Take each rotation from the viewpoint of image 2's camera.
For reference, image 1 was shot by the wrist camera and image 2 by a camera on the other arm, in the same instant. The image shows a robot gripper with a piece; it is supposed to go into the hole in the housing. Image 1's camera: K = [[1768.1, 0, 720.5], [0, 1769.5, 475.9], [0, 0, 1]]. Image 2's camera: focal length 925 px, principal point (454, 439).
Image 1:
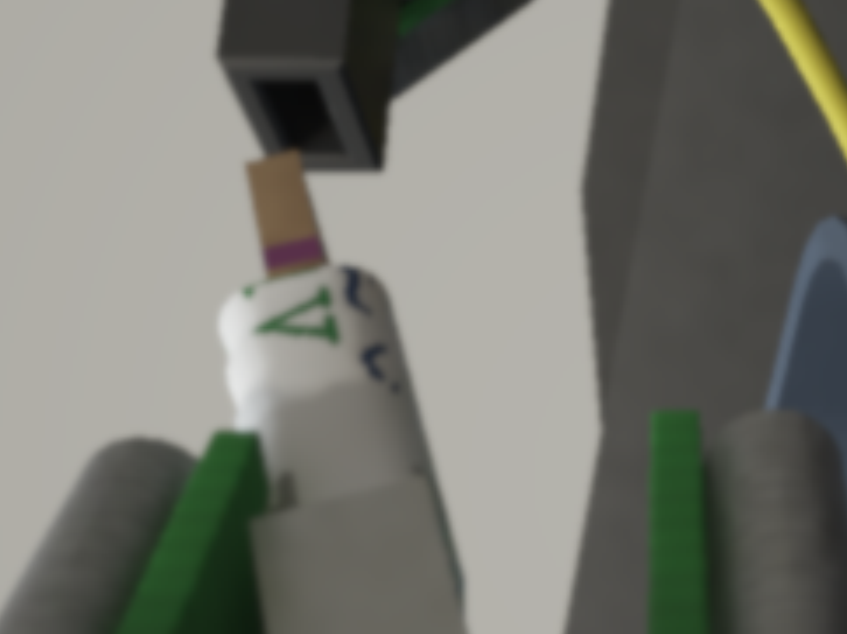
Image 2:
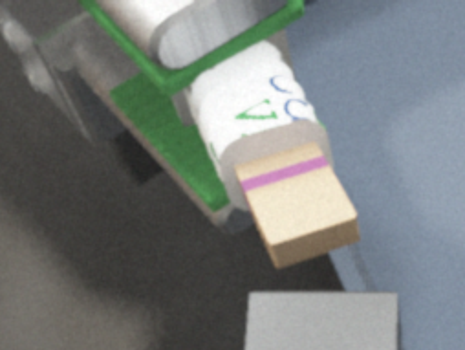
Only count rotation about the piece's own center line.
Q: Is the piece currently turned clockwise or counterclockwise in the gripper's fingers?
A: Clockwise
